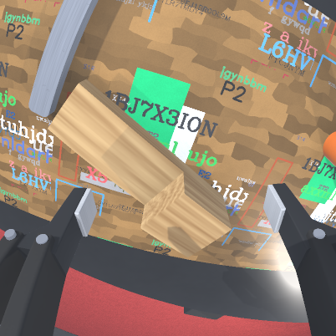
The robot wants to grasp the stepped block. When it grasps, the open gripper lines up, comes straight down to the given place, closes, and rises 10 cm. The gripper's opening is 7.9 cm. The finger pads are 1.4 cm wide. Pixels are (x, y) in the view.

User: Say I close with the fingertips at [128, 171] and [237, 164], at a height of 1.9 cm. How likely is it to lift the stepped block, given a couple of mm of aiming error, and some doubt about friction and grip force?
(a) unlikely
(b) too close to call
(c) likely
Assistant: a
